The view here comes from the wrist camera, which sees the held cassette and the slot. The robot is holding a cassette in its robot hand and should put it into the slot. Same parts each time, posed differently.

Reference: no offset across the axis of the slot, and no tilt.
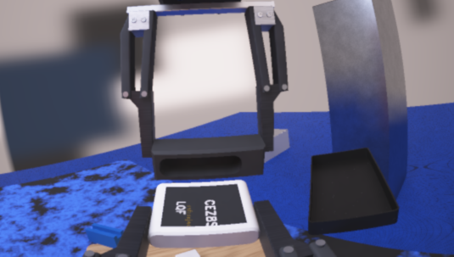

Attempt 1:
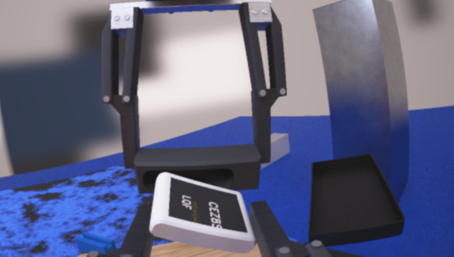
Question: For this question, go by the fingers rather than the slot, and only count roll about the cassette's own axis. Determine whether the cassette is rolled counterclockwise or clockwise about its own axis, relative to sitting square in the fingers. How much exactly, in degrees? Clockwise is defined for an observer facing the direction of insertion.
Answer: Clockwise, 24 degrees
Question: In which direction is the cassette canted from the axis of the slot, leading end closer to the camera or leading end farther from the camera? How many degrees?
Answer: 0 degrees
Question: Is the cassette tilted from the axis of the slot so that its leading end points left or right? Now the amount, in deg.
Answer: Left, 2 degrees
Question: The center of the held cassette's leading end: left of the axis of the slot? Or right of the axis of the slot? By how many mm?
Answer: Right, 7.9 mm
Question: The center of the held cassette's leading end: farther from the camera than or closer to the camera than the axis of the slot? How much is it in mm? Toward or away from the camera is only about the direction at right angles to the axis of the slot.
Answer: Farther, 4.0 mm
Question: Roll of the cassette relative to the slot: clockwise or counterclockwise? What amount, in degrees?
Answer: Clockwise, 24 degrees
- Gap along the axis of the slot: 6.2 mm

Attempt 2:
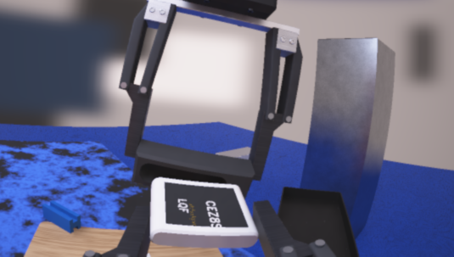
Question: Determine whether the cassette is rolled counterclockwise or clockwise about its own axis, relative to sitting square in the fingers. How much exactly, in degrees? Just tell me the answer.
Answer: Clockwise, 15 degrees
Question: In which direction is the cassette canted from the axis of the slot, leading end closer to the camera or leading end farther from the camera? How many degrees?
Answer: Closer, 2 degrees
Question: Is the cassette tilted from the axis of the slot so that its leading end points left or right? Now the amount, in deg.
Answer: Left, 7 degrees
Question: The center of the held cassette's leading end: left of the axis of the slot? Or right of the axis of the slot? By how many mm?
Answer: Right, 9.4 mm
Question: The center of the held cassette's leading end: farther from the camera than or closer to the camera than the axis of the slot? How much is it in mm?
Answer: Closer, 2.8 mm
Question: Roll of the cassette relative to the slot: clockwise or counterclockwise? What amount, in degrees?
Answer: 0 degrees
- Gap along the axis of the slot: 13.2 mm

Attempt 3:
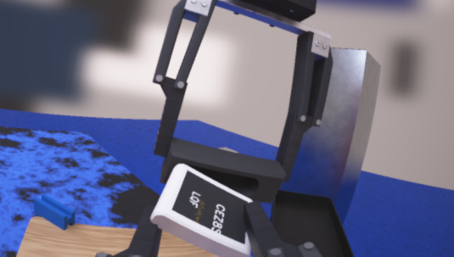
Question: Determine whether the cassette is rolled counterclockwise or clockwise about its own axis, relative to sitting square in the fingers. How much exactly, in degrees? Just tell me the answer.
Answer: Clockwise, 32 degrees
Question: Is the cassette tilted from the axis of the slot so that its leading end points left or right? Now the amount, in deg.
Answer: Right, 14 degrees
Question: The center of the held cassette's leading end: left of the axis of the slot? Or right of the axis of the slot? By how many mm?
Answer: Left, 2.7 mm
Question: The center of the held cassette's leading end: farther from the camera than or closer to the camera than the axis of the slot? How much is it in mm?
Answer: Farther, 0.6 mm
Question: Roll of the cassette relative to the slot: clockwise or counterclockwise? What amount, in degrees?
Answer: Clockwise, 12 degrees
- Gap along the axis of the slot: 6.3 mm

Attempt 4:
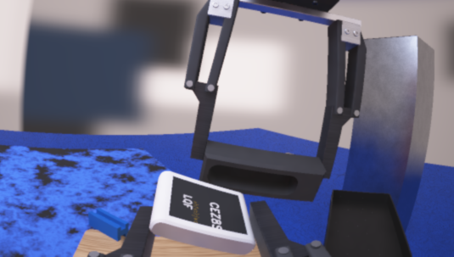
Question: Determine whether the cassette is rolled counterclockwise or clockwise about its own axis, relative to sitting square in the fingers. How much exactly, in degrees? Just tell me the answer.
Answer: Clockwise, 25 degrees
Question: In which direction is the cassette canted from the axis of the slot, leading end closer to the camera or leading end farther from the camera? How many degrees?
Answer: Closer, 1 degree
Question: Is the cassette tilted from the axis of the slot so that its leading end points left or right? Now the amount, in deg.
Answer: Left, 9 degrees
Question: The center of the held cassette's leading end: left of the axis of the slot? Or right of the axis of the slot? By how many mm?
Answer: Left, 33.9 mm
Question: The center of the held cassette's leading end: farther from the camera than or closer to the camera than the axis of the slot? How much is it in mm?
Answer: Farther, 3.9 mm
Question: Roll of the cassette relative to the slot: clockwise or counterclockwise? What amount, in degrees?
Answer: Clockwise, 13 degrees
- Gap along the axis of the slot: 6.4 mm

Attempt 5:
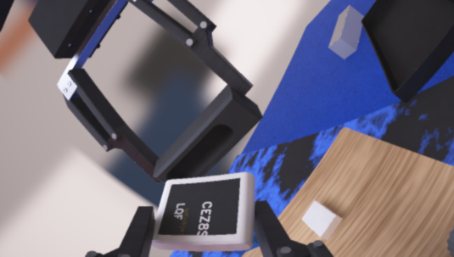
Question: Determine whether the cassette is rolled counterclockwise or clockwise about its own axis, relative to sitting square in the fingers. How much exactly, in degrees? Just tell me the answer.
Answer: Counterclockwise, 20 degrees
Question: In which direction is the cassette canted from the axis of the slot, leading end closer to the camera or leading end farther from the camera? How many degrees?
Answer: Closer, 16 degrees
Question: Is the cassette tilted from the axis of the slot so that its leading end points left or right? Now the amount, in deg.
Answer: Right, 8 degrees
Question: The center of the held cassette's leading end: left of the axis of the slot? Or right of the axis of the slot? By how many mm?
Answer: Right, 6.6 mm
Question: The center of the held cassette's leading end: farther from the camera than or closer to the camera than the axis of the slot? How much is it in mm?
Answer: Farther, 6.8 mm
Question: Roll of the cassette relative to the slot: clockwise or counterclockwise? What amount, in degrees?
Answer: Clockwise, 31 degrees
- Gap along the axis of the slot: 17.3 mm

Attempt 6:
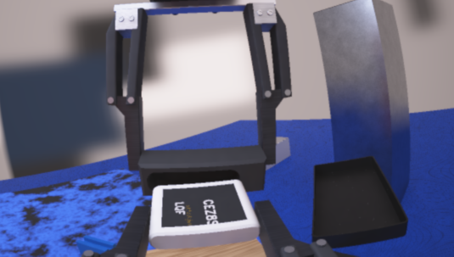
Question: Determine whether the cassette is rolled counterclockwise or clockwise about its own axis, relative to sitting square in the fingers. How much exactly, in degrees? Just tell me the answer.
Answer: 0 degrees
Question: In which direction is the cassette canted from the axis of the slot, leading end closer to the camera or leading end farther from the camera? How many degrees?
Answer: Farther, 1 degree
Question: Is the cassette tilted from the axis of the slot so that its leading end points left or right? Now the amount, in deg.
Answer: Left, 4 degrees
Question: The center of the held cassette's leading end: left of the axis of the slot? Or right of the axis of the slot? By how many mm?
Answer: Right, 3.1 mm
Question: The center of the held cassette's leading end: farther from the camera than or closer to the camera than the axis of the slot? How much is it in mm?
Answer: Farther, 4.6 mm
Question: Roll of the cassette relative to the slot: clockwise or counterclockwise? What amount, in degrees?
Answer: 0 degrees
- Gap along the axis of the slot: 4.1 mm

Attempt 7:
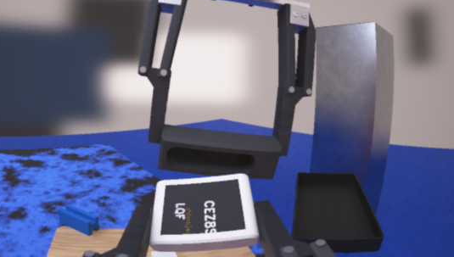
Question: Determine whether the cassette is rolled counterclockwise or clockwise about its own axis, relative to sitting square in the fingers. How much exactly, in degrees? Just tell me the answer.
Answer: Counterclockwise, 5 degrees
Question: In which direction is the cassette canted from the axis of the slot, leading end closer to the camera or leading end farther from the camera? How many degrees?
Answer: Closer, 14 degrees
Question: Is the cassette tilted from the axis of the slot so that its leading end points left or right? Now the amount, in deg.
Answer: Right, 2 degrees
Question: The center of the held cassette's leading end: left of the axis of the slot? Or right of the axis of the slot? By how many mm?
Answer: Left, 7.2 mm
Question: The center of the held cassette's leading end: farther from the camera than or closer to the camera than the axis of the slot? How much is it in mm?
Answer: Farther, 6.1 mm
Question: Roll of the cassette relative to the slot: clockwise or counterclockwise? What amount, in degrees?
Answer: Counterclockwise, 16 degrees
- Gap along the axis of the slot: 16.4 mm
